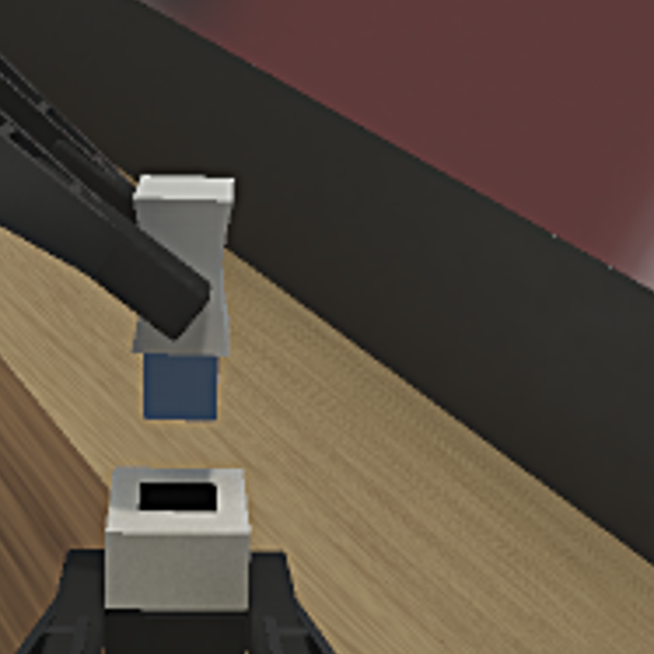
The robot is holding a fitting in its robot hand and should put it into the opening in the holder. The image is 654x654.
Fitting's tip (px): (180, 410)
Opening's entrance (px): (178, 496)
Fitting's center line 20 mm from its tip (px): (183, 283)
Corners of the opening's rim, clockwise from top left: (141, 483), (214, 483), (216, 510), (140, 510)
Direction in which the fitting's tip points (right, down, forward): [-0.02, 0.99, 0.16]
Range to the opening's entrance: 15.8 cm
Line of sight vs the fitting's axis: 63°
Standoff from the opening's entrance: 0.013 m
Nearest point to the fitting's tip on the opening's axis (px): (179, 418)
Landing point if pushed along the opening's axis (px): (179, 487)
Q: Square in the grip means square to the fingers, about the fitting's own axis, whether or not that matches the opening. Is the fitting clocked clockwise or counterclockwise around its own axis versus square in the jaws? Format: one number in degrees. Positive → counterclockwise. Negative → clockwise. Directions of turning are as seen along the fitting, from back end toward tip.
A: 0
